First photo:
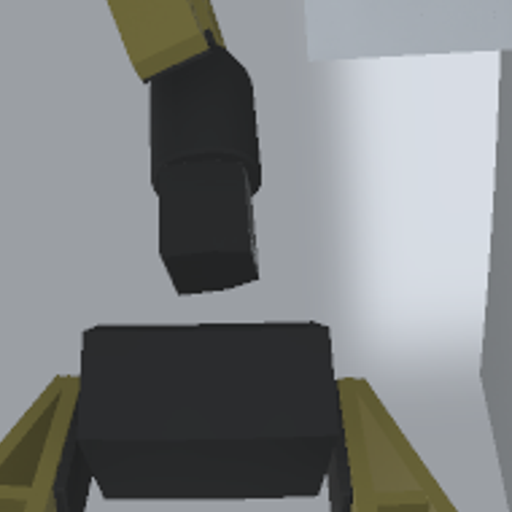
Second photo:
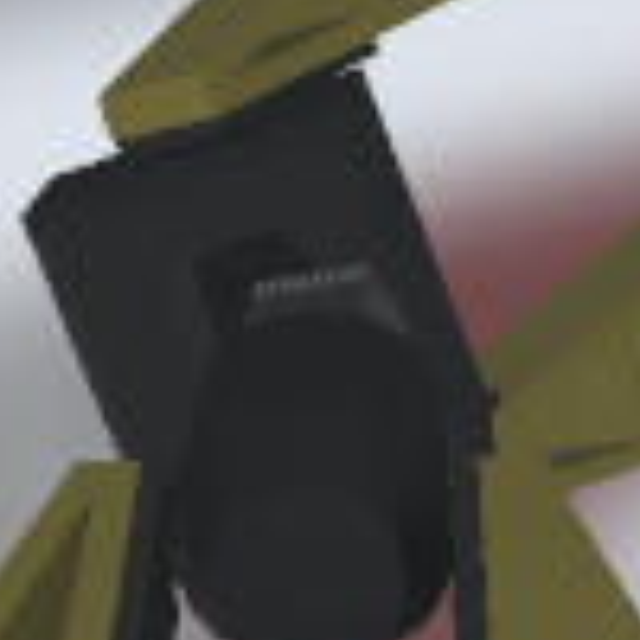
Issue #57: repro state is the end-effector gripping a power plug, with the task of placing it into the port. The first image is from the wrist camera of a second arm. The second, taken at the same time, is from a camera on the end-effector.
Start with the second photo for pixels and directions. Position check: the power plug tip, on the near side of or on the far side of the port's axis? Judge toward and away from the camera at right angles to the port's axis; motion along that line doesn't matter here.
near side
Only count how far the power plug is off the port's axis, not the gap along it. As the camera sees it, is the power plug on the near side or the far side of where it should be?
the near side
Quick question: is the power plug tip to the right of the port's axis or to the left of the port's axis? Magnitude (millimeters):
right, 6 mm
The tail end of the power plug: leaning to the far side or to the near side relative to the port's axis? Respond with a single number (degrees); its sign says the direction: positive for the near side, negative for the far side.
-2
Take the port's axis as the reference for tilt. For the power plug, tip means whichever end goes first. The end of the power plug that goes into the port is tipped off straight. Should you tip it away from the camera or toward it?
away
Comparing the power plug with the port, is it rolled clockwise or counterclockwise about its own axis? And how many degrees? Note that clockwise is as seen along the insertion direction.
clockwise, 9°
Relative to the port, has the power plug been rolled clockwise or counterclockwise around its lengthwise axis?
clockwise
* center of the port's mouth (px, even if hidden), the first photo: [222, 359]
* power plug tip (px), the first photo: [212, 272]
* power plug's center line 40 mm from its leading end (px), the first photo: [200, 75]
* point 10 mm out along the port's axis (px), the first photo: [220, 301]
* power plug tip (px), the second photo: [326, 352]
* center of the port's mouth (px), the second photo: [256, 322]
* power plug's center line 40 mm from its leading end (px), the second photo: [307, 563]
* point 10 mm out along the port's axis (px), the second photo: [247, 357]
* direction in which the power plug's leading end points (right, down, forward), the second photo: [0.00, -0.08, 1.00]
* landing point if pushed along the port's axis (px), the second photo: [333, 310]
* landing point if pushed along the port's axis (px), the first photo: [213, 341]
